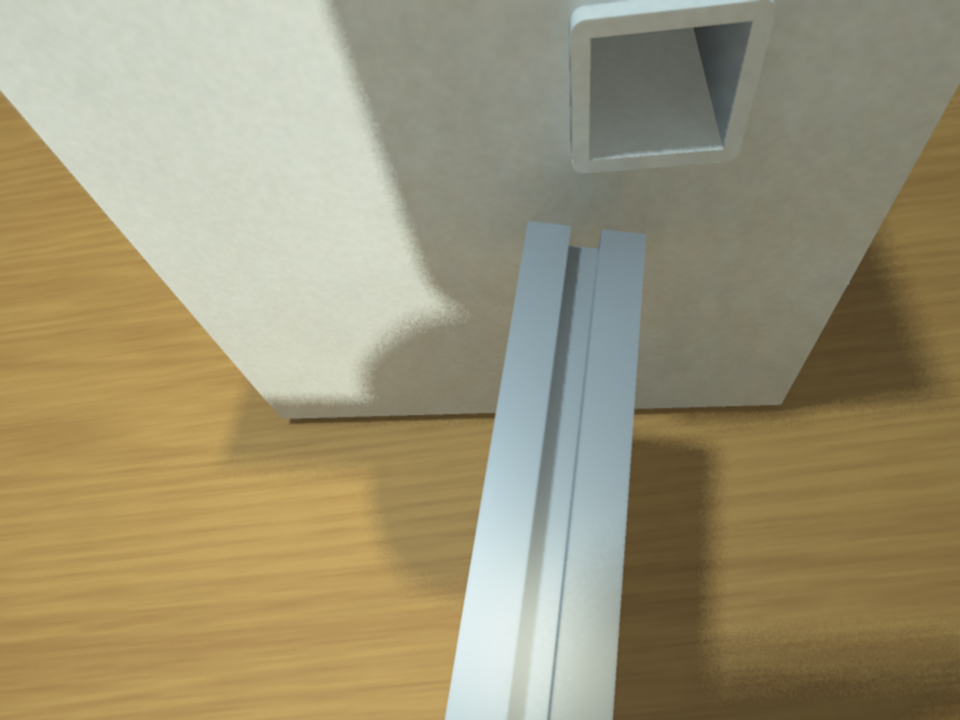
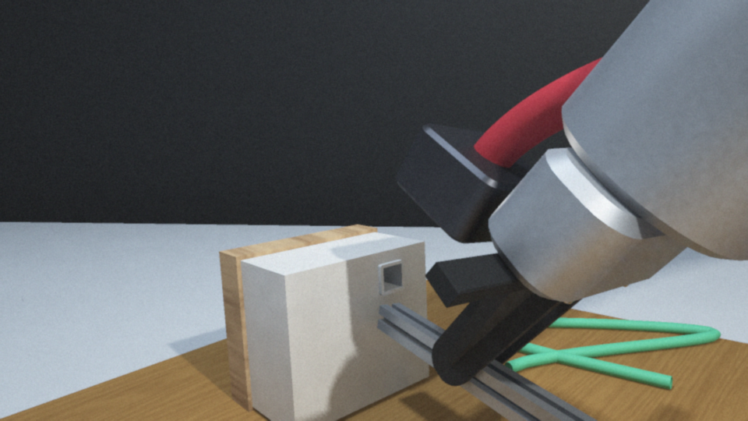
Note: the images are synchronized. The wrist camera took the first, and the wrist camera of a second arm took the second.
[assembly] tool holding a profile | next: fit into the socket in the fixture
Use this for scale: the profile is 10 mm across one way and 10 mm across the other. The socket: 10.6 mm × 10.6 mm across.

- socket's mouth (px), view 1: (662,98)
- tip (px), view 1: (580,261)
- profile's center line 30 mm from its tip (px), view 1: (539,604)
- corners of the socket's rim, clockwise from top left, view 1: (590,38), (753,20), (723,149), (588,160)
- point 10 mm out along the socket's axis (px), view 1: (679,193)
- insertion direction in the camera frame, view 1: [0.04, -0.85, 0.53]
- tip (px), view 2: (388,315)
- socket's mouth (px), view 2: (392,277)
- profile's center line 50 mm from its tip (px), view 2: (469,367)
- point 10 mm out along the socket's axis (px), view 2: (409,282)
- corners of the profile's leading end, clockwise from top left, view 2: (379,305), (399,302), (396,325), (377,328)
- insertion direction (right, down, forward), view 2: [-0.65, -0.08, 0.76]
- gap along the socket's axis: 2.9 mm
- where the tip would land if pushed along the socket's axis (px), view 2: (383,313)
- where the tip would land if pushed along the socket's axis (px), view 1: (578,237)
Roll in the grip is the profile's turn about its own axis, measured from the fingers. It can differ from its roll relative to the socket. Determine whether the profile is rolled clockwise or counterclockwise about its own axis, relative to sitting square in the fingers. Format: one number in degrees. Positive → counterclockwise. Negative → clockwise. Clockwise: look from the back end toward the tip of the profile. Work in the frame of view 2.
0
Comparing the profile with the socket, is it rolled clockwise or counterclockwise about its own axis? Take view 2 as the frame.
clockwise
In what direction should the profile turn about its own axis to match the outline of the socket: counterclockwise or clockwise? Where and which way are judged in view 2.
counterclockwise
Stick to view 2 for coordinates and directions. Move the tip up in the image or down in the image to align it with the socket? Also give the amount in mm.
up, 15.6 mm
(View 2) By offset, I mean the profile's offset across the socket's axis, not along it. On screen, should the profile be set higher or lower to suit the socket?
higher
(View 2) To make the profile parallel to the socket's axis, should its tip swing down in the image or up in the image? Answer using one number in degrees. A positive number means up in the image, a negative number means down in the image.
-9
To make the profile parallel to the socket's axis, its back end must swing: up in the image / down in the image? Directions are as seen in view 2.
up
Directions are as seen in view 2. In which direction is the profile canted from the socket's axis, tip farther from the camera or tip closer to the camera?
farther
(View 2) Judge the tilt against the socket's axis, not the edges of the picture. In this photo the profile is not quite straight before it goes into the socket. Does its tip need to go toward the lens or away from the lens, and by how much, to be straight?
Toward the lens, 5°
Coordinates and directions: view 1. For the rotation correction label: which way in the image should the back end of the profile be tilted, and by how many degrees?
Right, 9°
